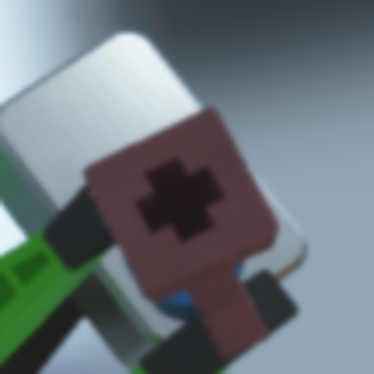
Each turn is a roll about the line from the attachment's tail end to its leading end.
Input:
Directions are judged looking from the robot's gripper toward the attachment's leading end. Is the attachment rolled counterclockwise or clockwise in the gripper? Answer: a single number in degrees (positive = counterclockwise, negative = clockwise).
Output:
10
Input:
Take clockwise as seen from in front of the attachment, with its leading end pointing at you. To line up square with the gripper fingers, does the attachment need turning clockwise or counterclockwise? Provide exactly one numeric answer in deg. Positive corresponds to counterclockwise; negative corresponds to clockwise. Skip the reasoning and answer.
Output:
10
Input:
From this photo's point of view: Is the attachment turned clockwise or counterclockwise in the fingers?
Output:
Clockwise
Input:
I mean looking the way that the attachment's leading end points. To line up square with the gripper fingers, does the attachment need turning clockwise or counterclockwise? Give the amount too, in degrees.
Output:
10° clockwise
